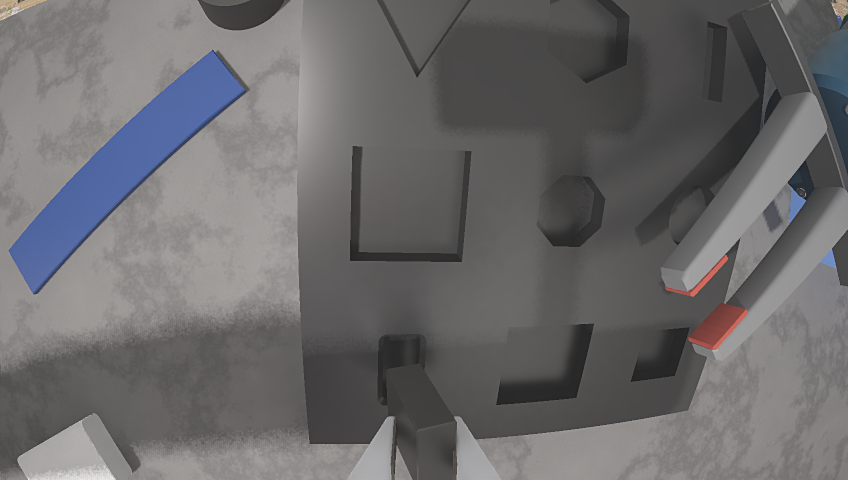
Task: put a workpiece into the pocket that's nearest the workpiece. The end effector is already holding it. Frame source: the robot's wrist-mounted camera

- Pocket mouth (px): [401, 371]
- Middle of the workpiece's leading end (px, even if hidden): [403, 396]
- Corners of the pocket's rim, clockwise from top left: [384, 339], [421, 338], [417, 400], [382, 401]
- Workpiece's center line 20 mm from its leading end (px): [421, 430]
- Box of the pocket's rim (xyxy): [382, 338, 421, 401]
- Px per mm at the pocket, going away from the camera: 2.2
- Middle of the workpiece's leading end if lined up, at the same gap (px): [403, 383]

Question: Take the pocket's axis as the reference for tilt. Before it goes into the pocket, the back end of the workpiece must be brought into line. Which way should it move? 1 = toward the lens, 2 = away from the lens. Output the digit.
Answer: 1

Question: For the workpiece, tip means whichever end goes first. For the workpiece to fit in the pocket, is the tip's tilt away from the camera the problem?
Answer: No

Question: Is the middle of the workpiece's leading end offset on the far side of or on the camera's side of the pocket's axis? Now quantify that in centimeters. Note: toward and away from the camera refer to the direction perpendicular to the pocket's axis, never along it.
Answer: 0.6 cm to the far side

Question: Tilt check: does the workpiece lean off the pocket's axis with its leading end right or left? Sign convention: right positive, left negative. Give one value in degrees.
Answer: -11

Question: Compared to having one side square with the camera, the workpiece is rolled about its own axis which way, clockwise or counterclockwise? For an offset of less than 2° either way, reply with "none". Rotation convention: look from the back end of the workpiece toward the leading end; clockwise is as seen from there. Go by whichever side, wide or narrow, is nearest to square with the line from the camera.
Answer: Clockwise

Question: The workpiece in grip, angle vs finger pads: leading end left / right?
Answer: Left

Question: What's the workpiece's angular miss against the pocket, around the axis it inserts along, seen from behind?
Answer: 4 degrees counterclockwise
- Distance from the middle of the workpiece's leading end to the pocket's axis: 0.6 cm
